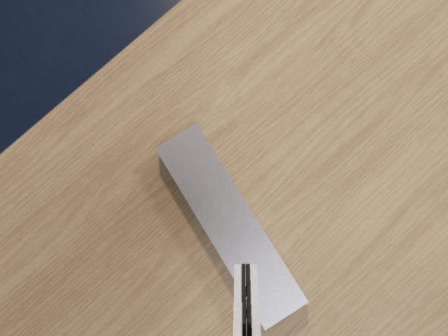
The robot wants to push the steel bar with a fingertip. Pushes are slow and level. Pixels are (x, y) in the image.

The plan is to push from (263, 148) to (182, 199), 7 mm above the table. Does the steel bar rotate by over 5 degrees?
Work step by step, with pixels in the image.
In the image, it goes mostly left.
The center of mass is at (229, 222).
The push's line passes above the center of mass.
Pushing left, above the center of mass, turns it counterclockwise.
Answer: Yes.
